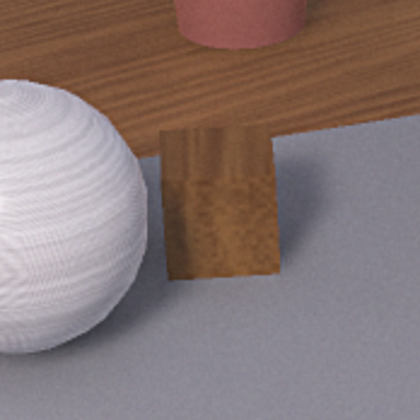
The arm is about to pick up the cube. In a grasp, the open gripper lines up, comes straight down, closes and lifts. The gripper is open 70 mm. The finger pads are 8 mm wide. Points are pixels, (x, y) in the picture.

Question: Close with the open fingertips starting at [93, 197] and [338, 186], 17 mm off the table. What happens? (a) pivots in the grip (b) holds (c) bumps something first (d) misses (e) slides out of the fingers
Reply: b
